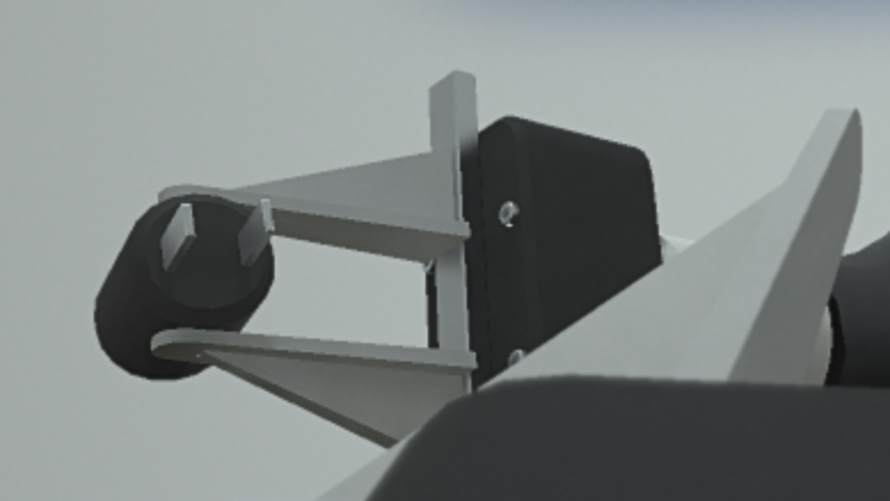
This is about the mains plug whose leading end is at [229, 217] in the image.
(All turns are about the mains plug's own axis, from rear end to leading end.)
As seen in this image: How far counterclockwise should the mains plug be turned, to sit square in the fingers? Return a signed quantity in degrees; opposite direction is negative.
-8
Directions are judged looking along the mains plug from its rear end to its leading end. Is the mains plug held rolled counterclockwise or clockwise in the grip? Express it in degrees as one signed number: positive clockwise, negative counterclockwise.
8
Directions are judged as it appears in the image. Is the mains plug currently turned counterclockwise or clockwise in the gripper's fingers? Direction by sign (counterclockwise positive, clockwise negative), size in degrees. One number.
8
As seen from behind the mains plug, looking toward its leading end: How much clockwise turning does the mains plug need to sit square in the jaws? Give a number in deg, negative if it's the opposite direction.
-8
